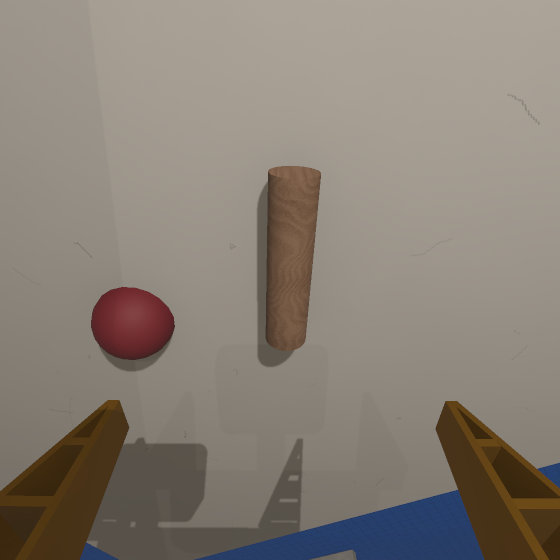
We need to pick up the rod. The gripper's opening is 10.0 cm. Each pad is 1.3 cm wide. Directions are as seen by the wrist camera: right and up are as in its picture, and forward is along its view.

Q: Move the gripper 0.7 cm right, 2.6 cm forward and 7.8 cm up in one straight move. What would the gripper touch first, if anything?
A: Nothing
